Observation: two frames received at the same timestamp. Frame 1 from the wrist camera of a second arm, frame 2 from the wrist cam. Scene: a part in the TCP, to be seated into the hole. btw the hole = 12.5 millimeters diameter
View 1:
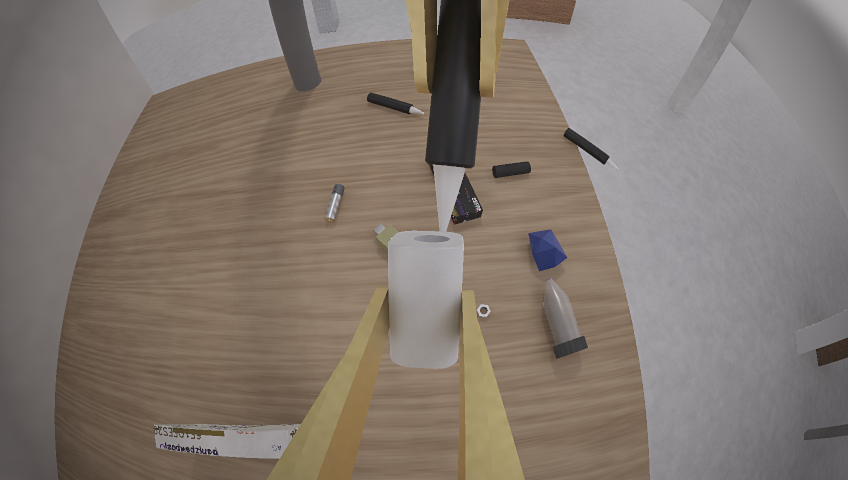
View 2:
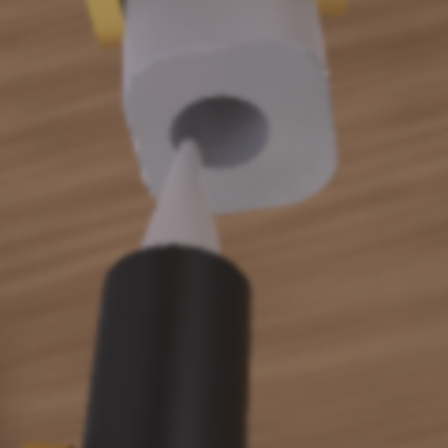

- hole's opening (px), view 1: (431, 238)
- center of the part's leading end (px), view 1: (442, 231)
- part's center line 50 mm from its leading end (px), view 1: (457, 84)
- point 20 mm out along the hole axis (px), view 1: (432, 180)
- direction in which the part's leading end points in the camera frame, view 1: [-0.09, 0.97, 0.22]
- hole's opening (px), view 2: (220, 133)
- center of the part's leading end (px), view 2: (189, 146)
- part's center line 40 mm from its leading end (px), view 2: (166, 425)
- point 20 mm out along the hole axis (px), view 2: (227, 255)
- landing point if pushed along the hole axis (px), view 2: (188, 130)
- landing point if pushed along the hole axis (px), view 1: (442, 239)
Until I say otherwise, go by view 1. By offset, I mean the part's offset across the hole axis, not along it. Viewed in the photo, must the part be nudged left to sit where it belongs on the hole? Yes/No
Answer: Yes
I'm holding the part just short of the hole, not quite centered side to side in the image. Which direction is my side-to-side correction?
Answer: Leftward.
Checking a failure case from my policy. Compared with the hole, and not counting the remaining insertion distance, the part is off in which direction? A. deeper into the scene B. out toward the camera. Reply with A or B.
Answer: B
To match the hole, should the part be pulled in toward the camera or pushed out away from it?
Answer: Pushed out
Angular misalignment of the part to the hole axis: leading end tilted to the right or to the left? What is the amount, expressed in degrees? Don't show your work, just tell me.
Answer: left, 5 degrees
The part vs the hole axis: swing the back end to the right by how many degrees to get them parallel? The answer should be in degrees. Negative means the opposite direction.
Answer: -5
